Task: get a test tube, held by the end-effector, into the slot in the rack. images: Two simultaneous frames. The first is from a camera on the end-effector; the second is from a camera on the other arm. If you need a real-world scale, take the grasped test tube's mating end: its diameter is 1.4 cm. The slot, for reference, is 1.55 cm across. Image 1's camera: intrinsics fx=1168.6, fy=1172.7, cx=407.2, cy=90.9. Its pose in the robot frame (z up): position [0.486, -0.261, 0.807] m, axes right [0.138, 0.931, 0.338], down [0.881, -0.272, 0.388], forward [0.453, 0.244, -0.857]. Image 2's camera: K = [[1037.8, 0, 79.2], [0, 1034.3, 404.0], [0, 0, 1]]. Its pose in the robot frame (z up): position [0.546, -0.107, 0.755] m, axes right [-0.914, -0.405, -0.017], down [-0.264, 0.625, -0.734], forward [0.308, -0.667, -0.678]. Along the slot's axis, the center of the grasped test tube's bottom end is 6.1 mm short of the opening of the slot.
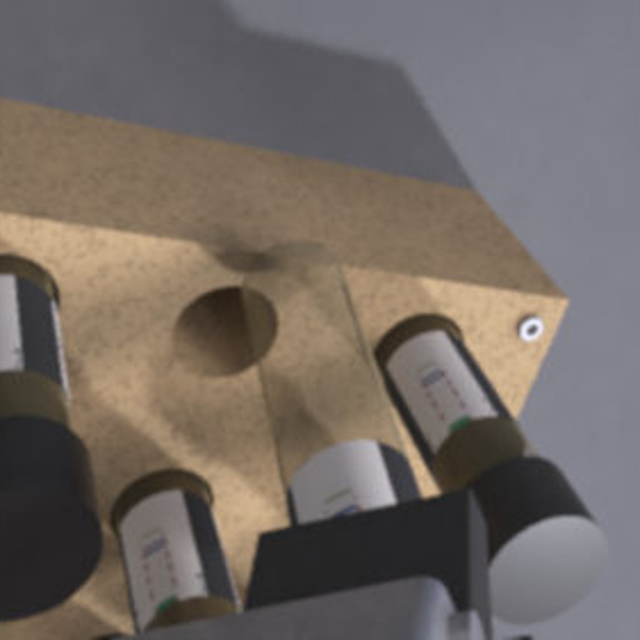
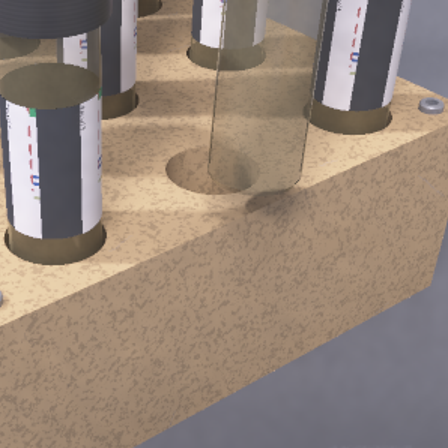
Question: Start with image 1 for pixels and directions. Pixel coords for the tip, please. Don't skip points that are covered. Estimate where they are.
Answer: [292, 280]
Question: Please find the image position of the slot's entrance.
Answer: [225, 332]
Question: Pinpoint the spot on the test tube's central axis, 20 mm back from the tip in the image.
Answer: [317, 372]
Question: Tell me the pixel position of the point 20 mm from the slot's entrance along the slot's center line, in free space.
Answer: [257, 420]
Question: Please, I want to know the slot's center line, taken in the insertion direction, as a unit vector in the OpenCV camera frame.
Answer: [-0.34, -0.39, 0.86]
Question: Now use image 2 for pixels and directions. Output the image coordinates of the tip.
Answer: [253, 177]
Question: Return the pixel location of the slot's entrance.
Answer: [212, 170]
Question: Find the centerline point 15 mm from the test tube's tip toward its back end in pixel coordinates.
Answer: [265, 79]
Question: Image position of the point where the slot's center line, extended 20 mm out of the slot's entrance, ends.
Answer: [222, 52]
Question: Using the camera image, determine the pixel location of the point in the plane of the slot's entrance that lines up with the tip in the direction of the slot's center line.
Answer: [249, 212]
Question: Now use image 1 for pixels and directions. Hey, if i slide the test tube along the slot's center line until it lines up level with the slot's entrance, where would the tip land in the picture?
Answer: [281, 257]
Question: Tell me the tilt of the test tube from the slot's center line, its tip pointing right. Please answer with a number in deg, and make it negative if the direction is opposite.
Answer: +6
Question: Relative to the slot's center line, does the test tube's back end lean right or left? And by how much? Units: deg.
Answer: 6° left
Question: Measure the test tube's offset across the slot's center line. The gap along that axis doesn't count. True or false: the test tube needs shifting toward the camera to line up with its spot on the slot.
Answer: False
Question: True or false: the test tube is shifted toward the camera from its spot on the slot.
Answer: True
